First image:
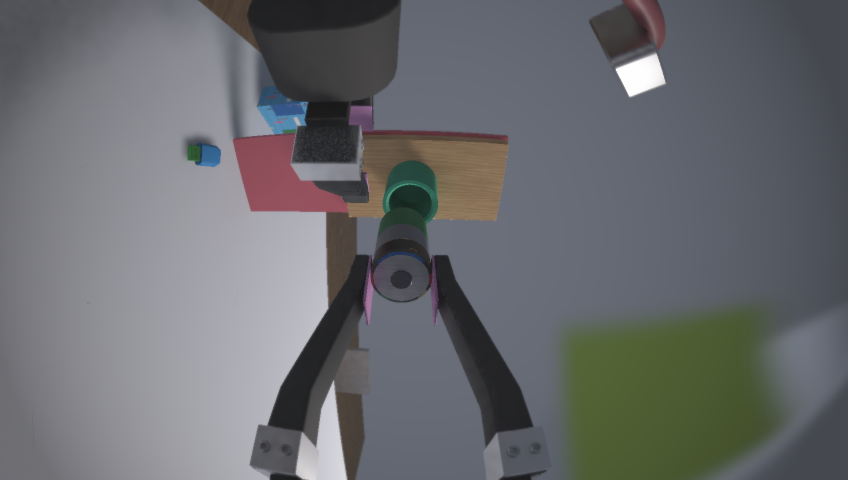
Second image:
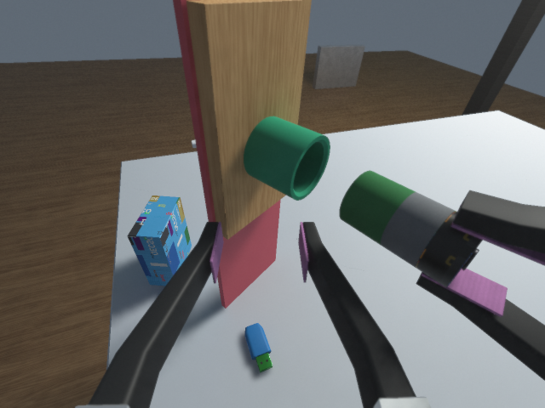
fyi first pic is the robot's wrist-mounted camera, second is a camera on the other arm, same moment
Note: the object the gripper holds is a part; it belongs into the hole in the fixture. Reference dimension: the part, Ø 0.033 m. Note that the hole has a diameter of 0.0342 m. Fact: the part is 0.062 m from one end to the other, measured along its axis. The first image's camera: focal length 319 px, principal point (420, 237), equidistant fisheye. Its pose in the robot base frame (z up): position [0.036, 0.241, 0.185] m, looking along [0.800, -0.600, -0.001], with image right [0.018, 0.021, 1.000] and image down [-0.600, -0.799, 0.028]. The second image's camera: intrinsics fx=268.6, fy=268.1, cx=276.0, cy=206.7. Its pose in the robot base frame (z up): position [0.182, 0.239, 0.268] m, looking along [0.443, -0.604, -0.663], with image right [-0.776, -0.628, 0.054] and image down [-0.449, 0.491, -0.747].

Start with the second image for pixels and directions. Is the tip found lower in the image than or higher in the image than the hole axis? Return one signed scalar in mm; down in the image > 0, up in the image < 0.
3
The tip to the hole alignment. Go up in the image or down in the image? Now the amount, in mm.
Up, 3 mm
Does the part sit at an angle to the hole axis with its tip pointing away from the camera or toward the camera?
Away
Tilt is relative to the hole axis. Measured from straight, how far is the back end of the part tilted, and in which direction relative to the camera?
9°, toward the camera
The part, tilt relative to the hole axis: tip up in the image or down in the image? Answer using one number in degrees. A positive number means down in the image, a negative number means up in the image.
-4
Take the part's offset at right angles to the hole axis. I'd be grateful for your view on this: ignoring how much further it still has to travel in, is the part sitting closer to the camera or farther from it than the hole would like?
farther
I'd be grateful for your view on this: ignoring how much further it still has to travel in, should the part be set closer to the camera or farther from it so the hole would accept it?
closer
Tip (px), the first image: (402, 229)
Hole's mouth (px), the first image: (410, 205)
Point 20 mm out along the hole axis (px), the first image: (409, 219)
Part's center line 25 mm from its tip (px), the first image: (402, 246)
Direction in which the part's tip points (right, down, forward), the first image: [-0.03, -0.46, 0.89]
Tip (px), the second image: (357, 196)
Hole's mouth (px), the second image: (311, 169)
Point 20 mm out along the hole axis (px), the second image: (339, 182)
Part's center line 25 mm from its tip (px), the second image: (396, 218)
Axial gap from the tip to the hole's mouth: 33 mm
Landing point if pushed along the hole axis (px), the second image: (310, 174)
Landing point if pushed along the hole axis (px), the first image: (405, 204)
